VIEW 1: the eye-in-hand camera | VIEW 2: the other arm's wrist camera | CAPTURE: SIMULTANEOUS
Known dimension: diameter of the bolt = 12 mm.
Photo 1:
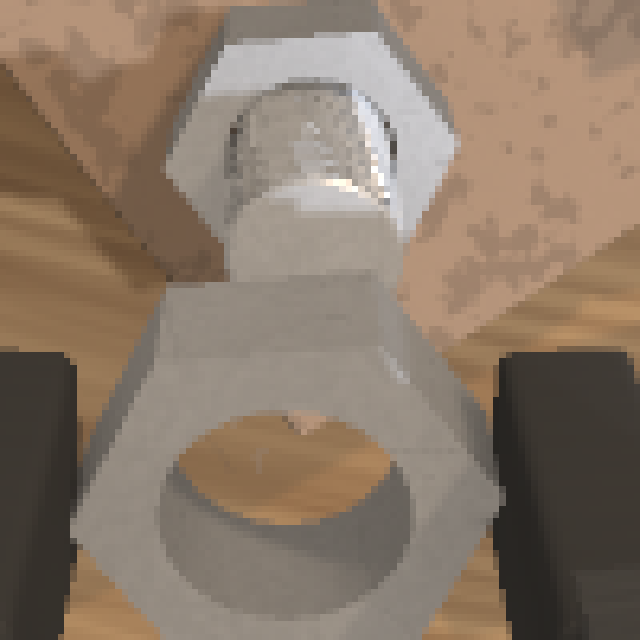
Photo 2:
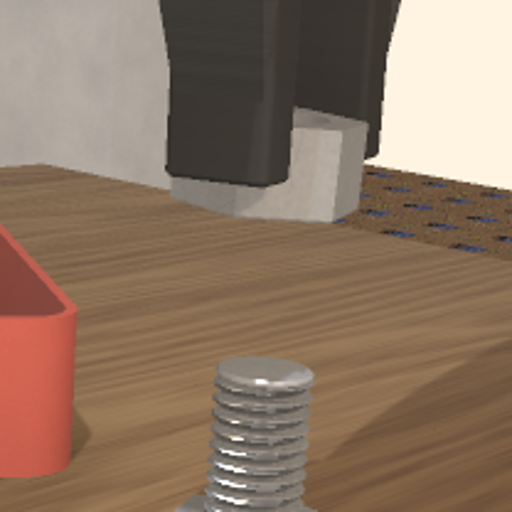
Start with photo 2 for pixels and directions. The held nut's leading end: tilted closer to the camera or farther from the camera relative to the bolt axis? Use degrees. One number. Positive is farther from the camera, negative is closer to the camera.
0
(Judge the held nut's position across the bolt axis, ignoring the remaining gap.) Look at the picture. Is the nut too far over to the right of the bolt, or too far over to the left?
left
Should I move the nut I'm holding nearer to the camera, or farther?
I should move it nearer.
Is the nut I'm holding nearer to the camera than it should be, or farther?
It's farther than it should be.
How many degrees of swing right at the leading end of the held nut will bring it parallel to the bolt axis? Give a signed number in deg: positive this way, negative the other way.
1
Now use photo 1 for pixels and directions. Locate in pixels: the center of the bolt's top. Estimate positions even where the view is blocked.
(315, 259)
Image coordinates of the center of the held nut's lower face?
(285, 428)
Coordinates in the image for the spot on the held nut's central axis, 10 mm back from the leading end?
(285, 516)
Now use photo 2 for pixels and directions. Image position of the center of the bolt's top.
(265, 368)
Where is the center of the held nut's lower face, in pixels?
(265, 204)
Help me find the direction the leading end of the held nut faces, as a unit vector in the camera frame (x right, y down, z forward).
[-0.10, 0.95, 0.30]
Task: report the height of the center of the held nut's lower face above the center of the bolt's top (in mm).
18.6 mm
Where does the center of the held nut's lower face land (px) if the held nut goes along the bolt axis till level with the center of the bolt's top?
(252, 361)
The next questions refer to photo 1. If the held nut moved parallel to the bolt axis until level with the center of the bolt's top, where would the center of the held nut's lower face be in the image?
(286, 292)
